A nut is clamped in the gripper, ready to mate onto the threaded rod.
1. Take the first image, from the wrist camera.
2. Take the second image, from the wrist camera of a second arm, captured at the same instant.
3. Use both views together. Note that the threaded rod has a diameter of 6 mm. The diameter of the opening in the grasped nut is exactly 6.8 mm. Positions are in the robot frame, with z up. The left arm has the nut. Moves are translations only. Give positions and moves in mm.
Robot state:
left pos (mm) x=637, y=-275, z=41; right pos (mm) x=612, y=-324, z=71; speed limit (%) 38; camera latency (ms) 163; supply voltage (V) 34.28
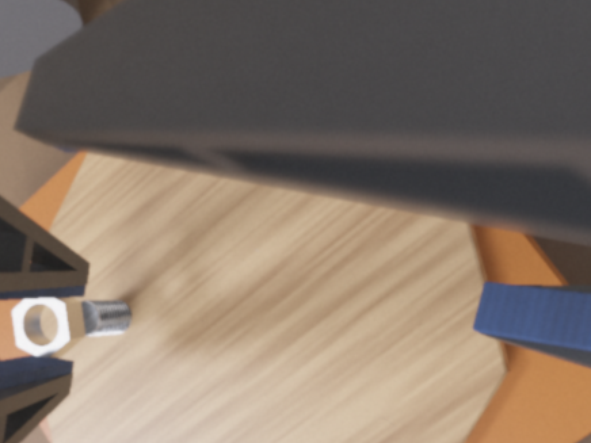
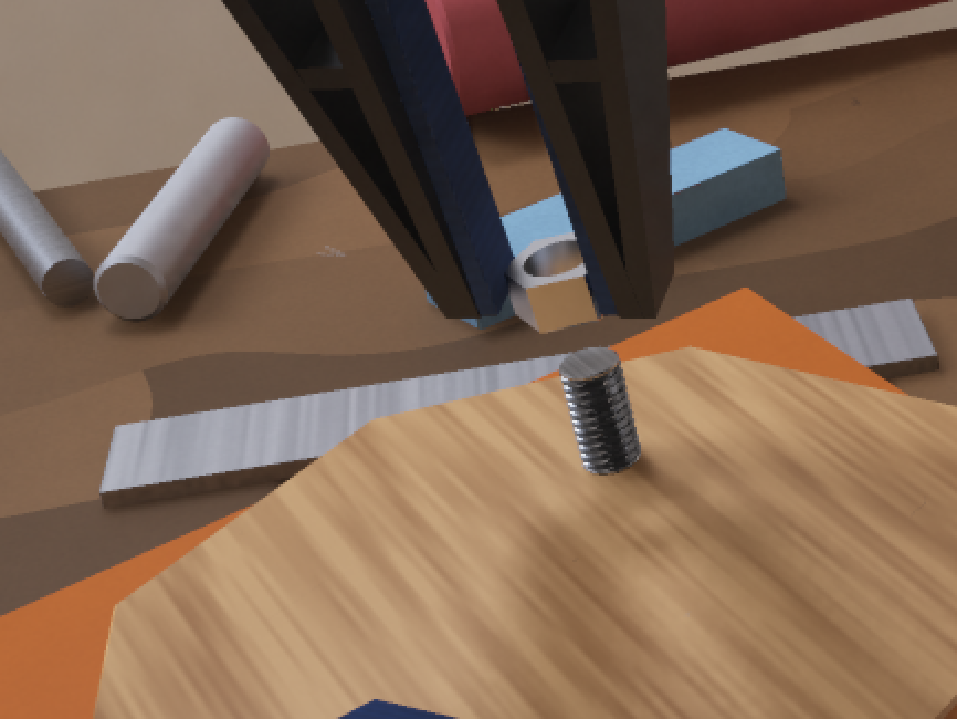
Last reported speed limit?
38%
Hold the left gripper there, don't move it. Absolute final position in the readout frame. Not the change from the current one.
x=637, y=-275, z=41
